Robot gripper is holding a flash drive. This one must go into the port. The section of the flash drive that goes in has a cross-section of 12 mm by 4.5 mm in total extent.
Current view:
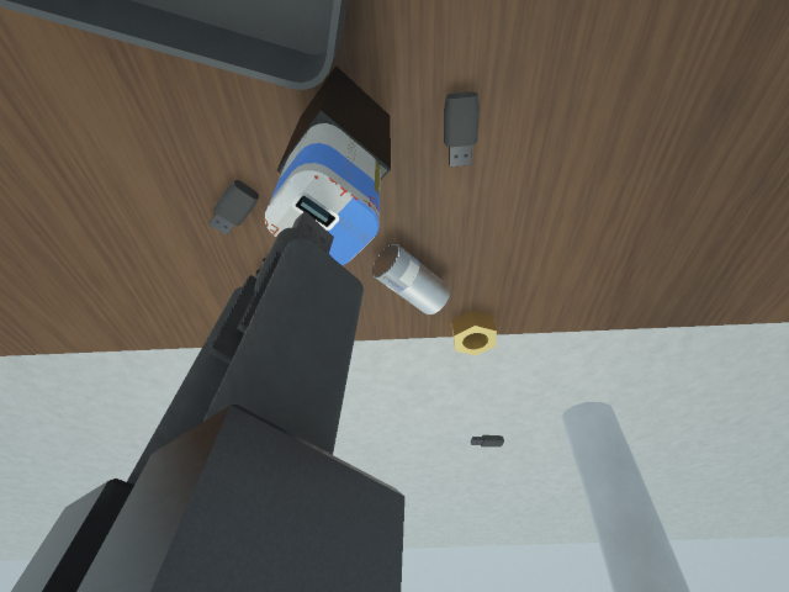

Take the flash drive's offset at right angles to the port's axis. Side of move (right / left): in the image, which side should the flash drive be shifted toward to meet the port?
Left

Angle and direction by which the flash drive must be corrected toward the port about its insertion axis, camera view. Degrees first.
6° counterclockwise

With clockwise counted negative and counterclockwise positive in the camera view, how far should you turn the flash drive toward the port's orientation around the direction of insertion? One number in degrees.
+6°
